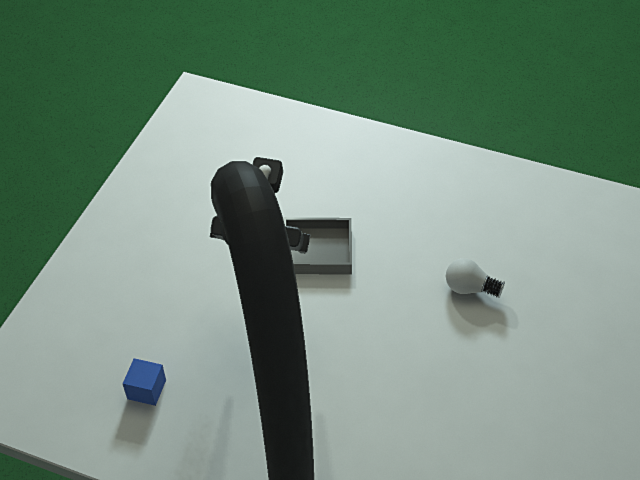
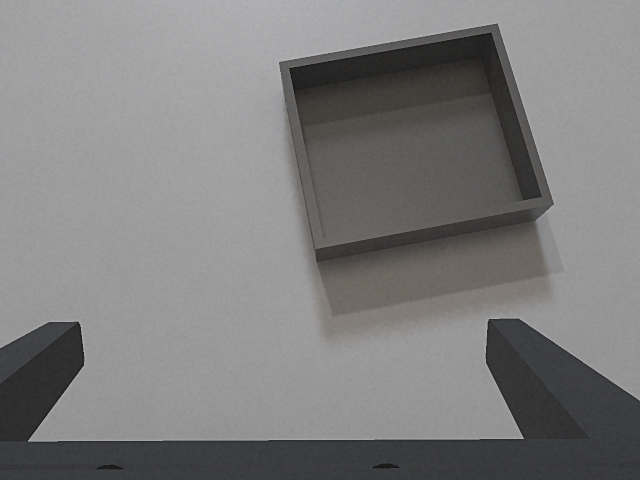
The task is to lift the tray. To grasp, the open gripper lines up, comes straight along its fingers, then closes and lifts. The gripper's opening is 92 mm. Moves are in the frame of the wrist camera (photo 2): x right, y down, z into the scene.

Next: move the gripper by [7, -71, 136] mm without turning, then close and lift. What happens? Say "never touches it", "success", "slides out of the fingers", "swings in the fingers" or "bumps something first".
success
